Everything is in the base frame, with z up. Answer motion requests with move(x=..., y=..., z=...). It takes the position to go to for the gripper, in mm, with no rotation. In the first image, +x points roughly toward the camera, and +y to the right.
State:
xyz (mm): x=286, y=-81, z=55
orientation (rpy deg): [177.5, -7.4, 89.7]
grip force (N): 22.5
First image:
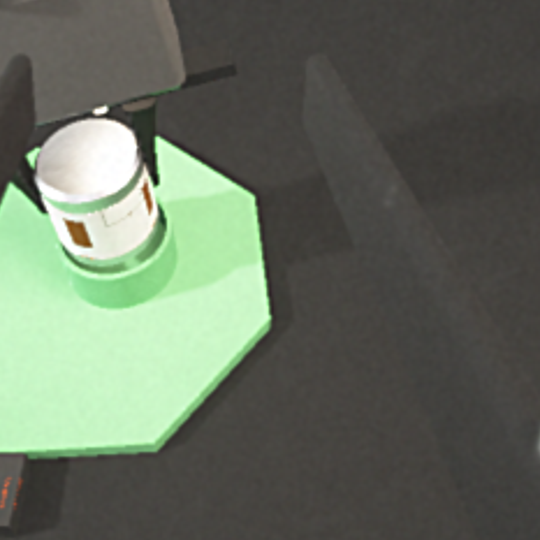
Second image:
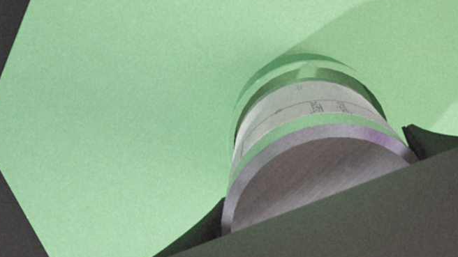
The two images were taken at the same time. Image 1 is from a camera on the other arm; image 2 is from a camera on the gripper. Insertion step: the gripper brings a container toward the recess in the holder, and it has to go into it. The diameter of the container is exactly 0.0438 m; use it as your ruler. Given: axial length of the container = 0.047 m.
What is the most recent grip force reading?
22.5 N

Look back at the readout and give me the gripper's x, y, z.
x=286, y=-81, z=55

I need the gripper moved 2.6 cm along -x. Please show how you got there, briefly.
Now at x=286, y=-81, z=55
Move by x=-26, y=0, z=0
x: 286 - 26 = 260
y: -81 + 0 = -81
z: 55 + 0 = 55
Final answer: move(x=260, y=-81, z=55)
